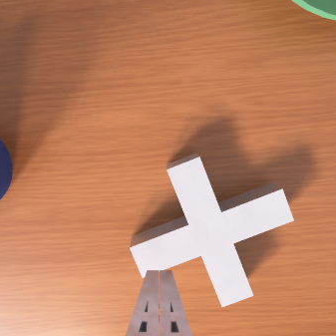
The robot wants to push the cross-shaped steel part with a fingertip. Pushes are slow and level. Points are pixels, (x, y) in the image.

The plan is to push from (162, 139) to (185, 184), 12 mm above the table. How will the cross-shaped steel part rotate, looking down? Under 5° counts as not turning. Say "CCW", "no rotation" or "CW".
no rotation
